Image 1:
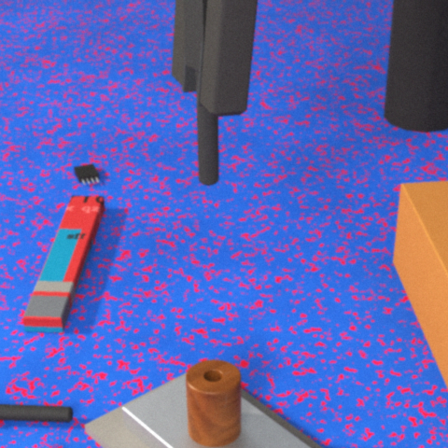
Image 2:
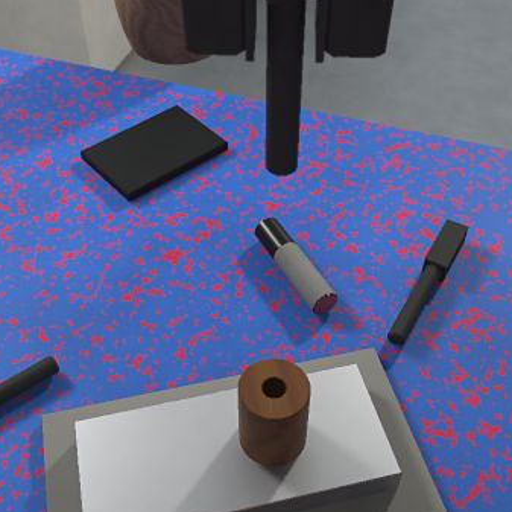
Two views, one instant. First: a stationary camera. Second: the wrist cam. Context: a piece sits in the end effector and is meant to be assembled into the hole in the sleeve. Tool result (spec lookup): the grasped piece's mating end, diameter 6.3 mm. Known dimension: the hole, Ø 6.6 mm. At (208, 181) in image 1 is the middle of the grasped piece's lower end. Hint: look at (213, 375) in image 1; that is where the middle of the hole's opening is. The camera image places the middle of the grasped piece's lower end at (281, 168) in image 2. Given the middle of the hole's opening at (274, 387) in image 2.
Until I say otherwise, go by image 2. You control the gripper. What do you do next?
It's lined up and straight, so slide it straight in.
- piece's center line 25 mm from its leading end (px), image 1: (207, 105)
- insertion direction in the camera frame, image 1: [0.01, 0.80, 0.60]
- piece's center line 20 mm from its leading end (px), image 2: (284, 79)
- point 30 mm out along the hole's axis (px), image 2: (276, 317)
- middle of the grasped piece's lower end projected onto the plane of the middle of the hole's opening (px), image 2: (274, 387)
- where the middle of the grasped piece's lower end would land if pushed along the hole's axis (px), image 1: (213, 375)
